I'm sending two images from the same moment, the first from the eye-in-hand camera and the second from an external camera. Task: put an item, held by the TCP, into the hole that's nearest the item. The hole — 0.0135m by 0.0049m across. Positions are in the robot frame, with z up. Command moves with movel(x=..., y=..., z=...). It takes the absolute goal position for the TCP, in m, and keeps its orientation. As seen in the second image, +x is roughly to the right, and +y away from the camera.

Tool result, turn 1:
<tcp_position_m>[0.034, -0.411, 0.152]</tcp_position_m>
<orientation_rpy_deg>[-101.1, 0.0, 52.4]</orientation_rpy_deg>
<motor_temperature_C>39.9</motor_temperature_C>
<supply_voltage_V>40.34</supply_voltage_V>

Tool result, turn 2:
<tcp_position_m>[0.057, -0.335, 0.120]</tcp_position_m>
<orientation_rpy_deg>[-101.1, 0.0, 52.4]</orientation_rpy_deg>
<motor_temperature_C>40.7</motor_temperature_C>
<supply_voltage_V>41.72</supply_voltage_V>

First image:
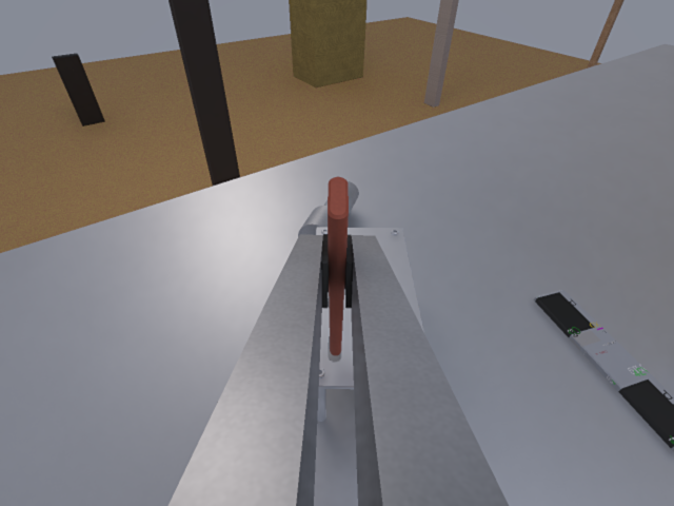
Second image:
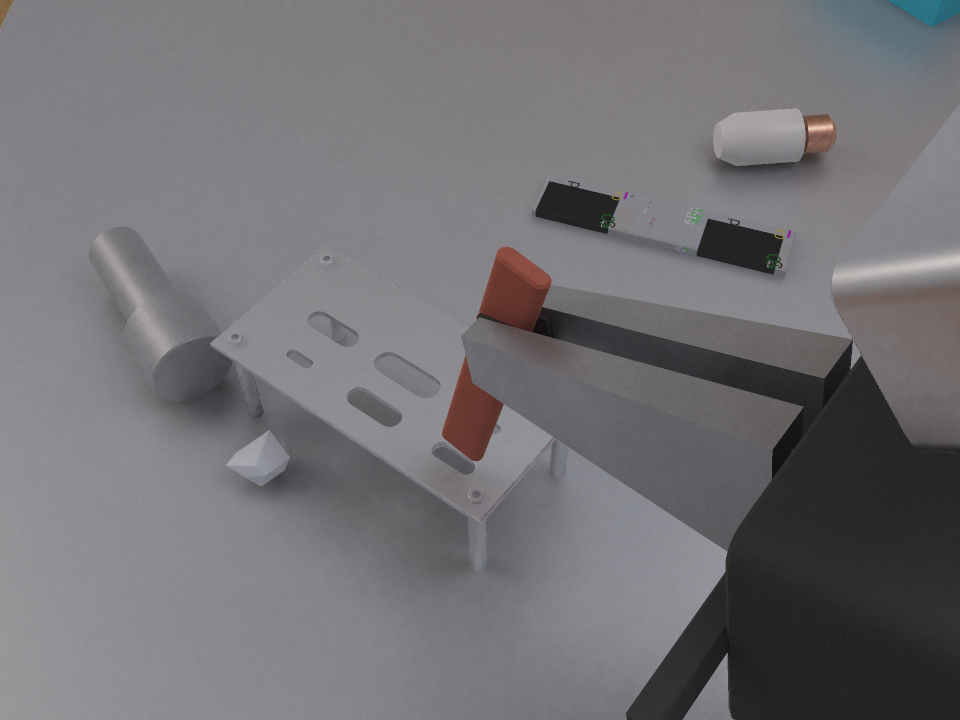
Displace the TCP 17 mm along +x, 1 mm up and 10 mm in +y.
movel(x=0.074, y=-0.325, z=0.121)
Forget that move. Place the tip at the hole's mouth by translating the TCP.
movel(x=0.054, y=-0.333, z=0.111)
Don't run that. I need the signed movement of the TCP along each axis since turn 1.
[0.023, 0.076, -0.032]
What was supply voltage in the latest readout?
41.72 V
